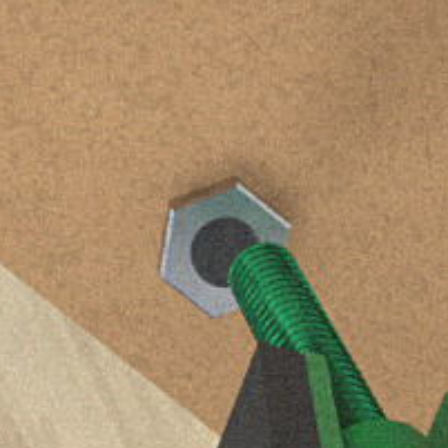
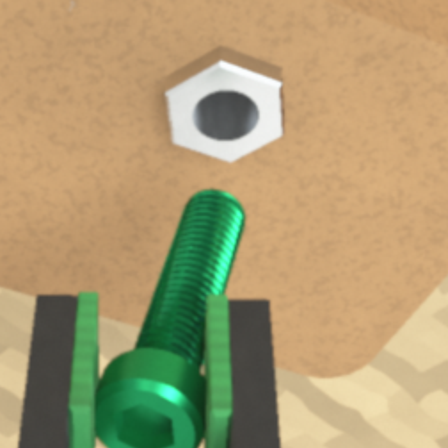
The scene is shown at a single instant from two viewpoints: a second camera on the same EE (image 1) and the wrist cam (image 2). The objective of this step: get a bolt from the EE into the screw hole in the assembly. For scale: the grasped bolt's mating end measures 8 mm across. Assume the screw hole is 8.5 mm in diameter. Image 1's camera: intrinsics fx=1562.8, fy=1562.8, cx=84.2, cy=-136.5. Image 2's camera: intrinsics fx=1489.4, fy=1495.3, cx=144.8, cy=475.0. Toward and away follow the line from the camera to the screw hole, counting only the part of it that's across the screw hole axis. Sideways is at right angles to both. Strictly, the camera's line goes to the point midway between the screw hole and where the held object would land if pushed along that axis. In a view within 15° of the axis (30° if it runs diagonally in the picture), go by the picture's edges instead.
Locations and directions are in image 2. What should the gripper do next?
Swing the bolt's back end 11.0° to the right and 11.7° further from the camera, pivoting on its tip. Move the bolt 1.4 mm to the right and 2.7 mm nearer to the camera. Then slide it straight in.

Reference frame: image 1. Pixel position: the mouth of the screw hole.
(226, 252)

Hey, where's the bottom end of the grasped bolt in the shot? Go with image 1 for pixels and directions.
(261, 272)

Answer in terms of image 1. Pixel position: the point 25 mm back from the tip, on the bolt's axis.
(337, 415)

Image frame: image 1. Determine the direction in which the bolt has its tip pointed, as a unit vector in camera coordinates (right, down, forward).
[-0.18, -0.29, 0.94]

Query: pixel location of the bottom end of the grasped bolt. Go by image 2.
(215, 214)

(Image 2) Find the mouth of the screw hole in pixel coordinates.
(225, 116)

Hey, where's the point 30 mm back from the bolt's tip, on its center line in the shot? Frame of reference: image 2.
(163, 370)

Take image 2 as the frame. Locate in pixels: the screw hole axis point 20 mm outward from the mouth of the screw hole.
(227, 232)

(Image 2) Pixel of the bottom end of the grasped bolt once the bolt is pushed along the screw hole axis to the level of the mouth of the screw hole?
(214, 132)

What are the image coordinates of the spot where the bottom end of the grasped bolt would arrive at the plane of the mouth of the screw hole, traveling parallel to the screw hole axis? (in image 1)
(243, 233)

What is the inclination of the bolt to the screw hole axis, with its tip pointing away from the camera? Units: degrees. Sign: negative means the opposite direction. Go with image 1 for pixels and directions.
-15.9

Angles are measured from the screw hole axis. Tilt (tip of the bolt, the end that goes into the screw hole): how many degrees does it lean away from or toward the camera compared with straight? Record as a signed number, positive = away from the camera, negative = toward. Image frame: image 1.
-15.9°

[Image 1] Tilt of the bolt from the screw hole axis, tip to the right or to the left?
Left

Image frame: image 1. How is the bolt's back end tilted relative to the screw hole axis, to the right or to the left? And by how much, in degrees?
Right, 1.8°
